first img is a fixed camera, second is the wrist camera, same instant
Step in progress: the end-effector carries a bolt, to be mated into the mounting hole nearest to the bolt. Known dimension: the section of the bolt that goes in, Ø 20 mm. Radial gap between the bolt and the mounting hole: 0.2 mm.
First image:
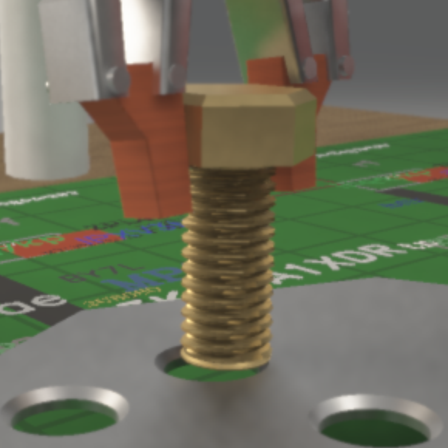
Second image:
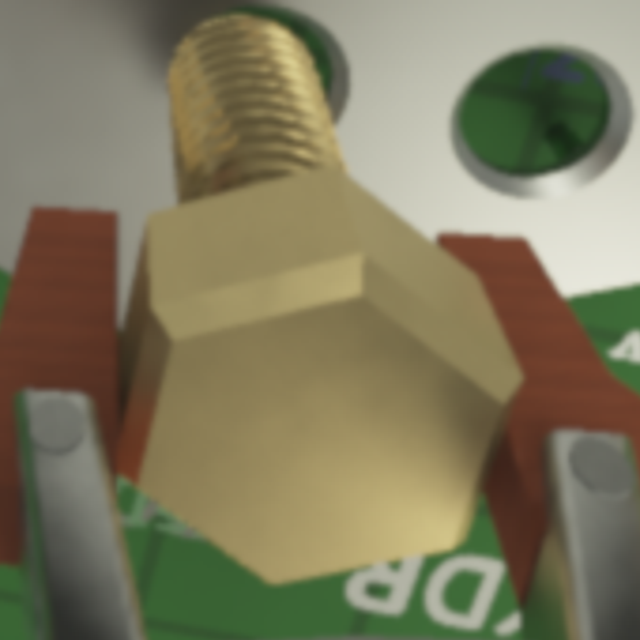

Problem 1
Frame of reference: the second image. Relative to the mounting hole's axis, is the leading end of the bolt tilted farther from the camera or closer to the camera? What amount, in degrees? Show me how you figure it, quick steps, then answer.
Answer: If it were straight, the bolt would be seen about 32° from end-on
It's seen about 32° from end-on
Its back end leans 32 - 32 = 0°
Answer: 0 degrees
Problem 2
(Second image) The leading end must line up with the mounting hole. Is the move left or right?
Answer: right
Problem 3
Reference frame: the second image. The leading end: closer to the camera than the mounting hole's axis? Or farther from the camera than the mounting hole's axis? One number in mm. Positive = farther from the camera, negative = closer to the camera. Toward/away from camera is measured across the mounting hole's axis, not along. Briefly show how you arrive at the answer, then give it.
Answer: The second image: leading end at x=239, y=76, mounting hole at x=260, y=85
The first image: leading end at x=225, y=356, mounting hole at x=211, y=360
Let g be the gap along the axis, d the offset away from the second image's camera, and s the offset to the right in the second image
s ≈ -2.4 mm
In the second image it looks -1.8 mm out along the axis: 0.54 g + 0.84 d + 0.01 s = -1.8
In the first image it looks 0.8 mm out along the axis: 0.94 g + 0.13 d - 0.32 s = 0.8
Solving: g = 0.4 mm, d = -2.3 mm
Answer: -2.3
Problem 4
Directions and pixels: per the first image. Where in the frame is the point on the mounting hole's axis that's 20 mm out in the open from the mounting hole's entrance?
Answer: x=211, y=270
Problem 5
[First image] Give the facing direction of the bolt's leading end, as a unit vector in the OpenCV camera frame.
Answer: [-0.01, 0.98, 0.22]
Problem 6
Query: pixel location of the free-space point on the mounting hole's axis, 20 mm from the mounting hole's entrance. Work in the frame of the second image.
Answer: x=287, y=179
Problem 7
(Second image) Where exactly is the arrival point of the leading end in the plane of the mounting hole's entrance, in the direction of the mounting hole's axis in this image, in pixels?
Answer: x=238, y=75
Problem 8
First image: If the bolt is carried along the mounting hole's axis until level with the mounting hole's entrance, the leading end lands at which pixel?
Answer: x=225, y=358
